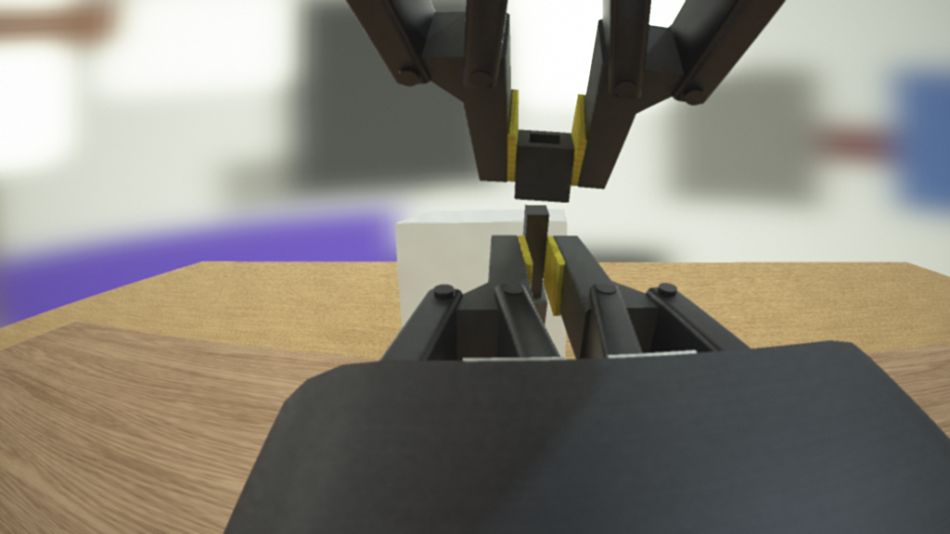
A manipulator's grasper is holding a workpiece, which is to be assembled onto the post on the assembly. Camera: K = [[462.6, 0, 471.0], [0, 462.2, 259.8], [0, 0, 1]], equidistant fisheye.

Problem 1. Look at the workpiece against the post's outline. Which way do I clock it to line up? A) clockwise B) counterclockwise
B

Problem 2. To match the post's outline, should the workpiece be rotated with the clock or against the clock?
against
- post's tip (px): (536, 209)
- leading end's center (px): (541, 190)
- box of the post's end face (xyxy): [524, 204, 549, 214]
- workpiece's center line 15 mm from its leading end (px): (545, 141)
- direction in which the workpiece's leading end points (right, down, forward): [0.00, 0.84, 0.54]
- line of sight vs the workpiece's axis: 66°
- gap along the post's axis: 6.6 mm
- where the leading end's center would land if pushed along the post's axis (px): (540, 211)
